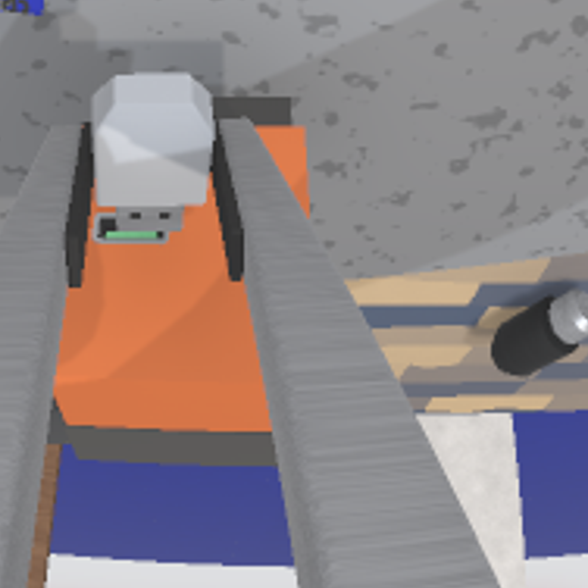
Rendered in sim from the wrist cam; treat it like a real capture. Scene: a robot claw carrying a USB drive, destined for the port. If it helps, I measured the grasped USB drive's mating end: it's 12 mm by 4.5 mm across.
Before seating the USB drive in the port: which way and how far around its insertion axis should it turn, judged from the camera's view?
clockwise 5°

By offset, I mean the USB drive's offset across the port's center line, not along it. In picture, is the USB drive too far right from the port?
Yes

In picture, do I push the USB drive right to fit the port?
No

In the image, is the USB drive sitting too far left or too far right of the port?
Right

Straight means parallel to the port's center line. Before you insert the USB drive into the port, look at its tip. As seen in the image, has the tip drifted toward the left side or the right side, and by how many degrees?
The left side, 4 degrees
